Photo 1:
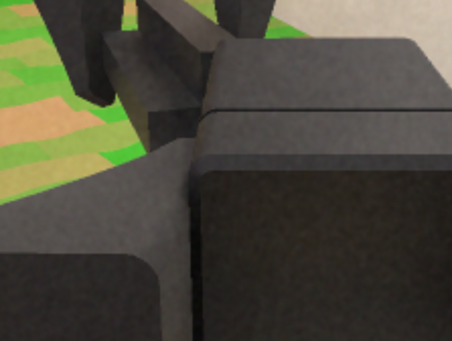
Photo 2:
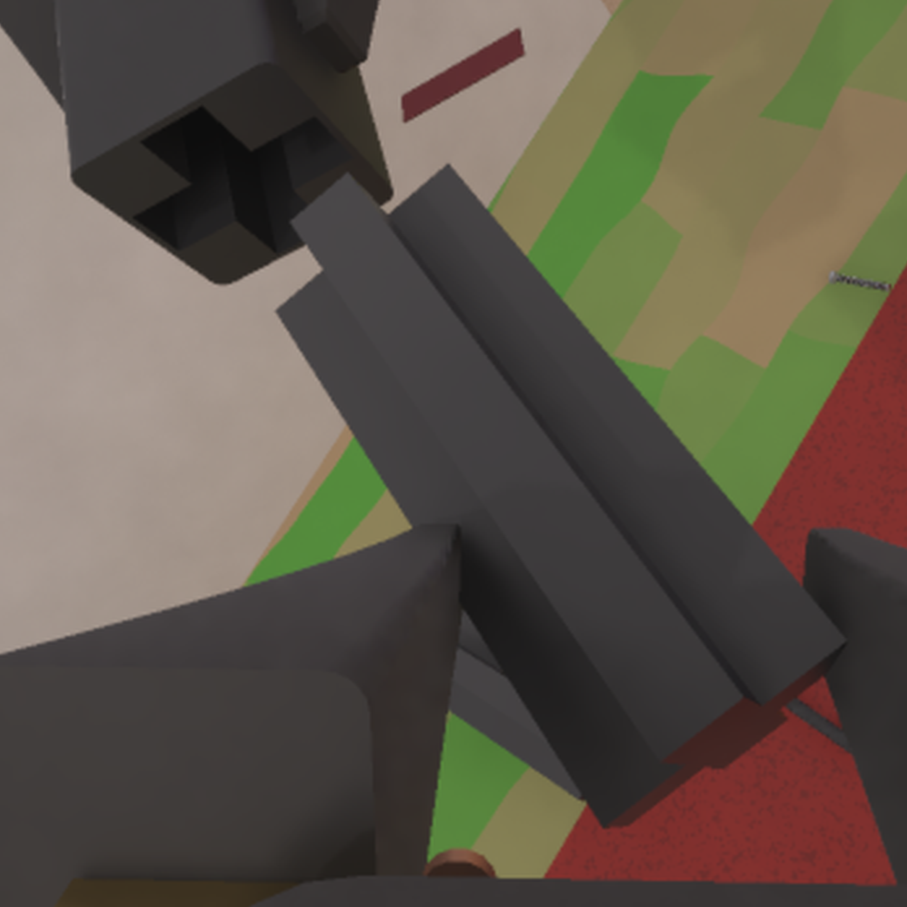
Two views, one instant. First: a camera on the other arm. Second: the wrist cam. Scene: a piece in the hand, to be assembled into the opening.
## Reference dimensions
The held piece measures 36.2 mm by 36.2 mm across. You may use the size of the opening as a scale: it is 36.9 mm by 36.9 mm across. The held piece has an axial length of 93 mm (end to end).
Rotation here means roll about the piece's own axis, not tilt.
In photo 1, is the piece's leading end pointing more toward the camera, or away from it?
Toward

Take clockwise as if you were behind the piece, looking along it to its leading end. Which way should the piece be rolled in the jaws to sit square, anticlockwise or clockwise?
Clockwise

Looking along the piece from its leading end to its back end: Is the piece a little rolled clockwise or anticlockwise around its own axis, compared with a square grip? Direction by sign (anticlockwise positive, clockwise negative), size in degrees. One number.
-24
